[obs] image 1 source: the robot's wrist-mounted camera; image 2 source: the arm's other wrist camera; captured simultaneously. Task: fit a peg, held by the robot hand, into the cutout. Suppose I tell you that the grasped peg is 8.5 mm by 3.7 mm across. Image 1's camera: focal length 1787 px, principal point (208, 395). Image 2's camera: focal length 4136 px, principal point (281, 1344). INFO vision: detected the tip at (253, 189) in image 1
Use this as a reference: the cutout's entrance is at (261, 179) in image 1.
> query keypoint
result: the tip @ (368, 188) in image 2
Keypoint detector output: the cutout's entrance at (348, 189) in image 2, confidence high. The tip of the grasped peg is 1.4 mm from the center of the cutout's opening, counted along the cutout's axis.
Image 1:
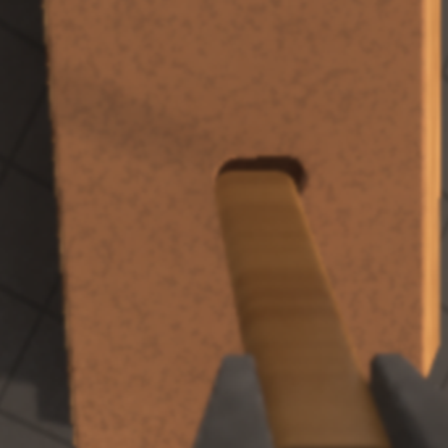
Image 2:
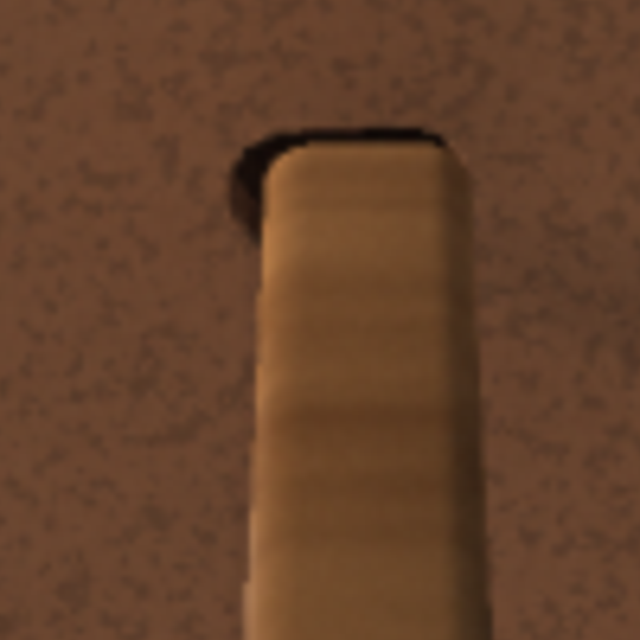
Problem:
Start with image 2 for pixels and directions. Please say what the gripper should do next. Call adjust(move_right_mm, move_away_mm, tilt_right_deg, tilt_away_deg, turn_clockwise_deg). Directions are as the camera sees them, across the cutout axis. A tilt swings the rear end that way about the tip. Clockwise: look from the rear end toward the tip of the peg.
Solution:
adjust(-0.8, 0.7, 0, 0, -3)
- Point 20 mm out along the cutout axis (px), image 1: (275, 227)
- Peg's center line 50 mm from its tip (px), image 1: (294, 337)
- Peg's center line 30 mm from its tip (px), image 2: (368, 545)
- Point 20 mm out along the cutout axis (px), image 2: (346, 413)
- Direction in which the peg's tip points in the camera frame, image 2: [0.02, -0.64, 0.77]
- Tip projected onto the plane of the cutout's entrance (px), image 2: (368, 173)
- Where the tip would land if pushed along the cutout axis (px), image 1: (253, 186)
